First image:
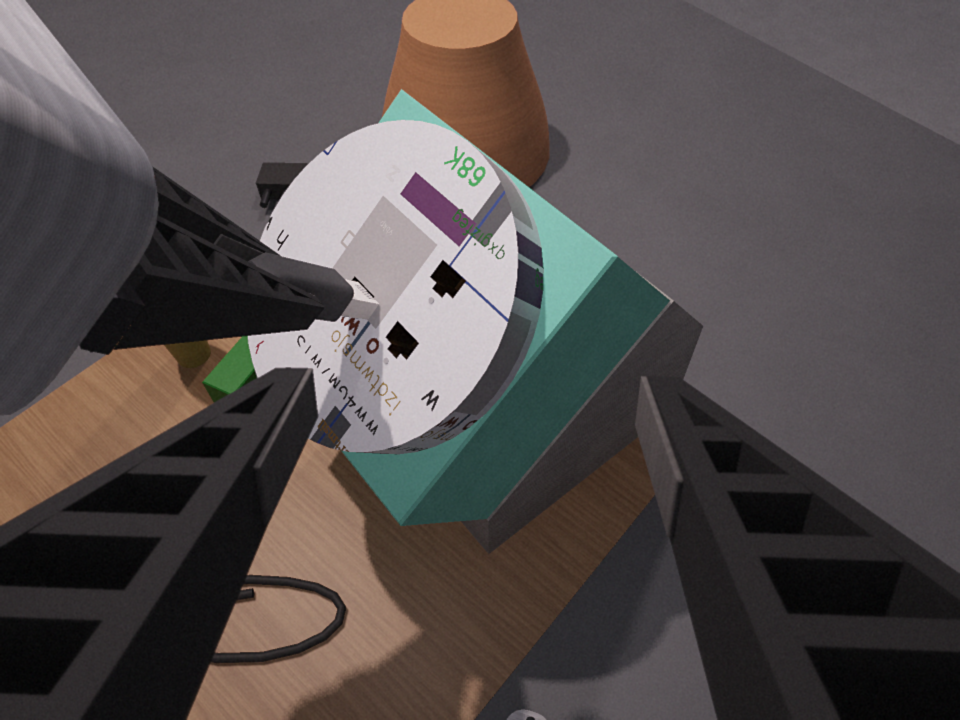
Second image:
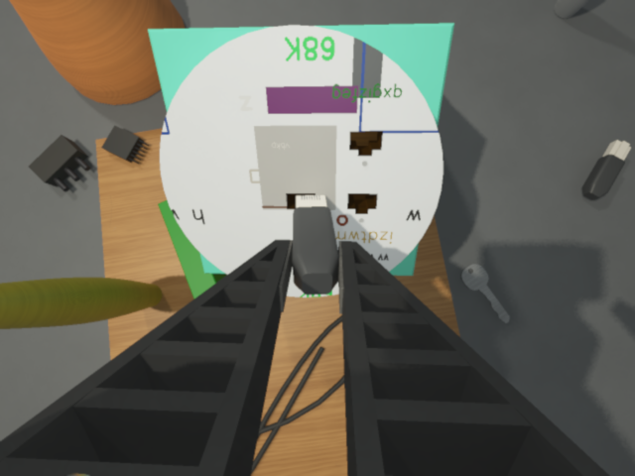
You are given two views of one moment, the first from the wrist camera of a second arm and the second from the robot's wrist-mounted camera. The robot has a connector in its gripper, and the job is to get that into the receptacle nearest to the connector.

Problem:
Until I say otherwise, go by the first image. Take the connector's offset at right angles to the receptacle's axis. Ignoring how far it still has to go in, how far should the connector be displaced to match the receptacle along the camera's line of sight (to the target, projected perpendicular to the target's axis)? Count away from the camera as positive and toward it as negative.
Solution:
+3.7 mm

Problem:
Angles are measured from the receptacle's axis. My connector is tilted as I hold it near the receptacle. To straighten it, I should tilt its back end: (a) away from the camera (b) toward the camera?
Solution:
a

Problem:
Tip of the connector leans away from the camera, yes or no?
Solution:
Yes

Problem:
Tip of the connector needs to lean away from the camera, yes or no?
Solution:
No

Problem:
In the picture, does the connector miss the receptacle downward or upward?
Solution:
It misses downward in the picture.

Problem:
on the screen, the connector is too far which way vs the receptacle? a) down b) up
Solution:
a

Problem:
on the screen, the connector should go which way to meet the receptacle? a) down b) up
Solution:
b

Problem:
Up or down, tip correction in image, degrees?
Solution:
Down 5°
